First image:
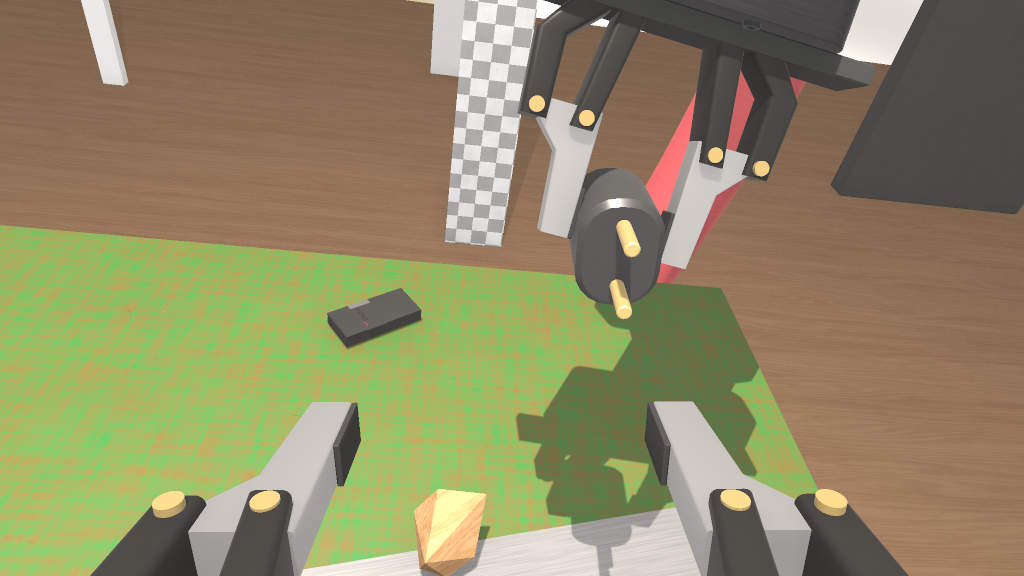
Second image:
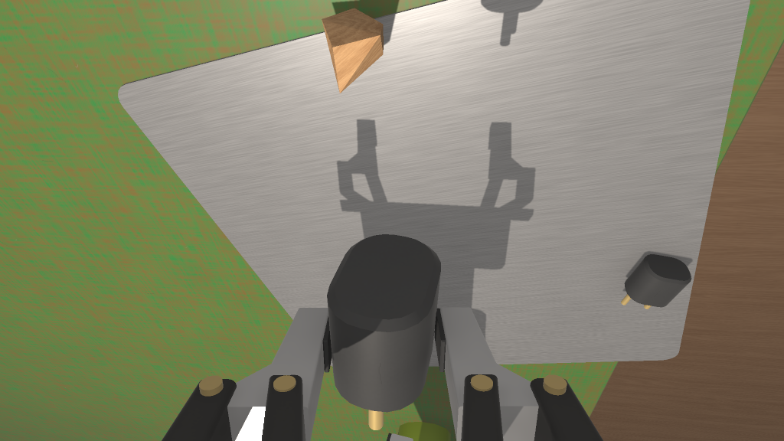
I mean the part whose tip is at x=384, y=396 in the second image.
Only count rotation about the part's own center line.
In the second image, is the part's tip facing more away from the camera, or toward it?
away

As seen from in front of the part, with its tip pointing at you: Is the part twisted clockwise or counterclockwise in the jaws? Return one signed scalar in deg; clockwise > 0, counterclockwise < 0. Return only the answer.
-14

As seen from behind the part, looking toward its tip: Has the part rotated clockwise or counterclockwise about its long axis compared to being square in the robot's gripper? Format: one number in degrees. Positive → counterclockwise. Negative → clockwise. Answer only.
-14

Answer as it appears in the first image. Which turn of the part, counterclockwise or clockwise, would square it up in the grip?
clockwise
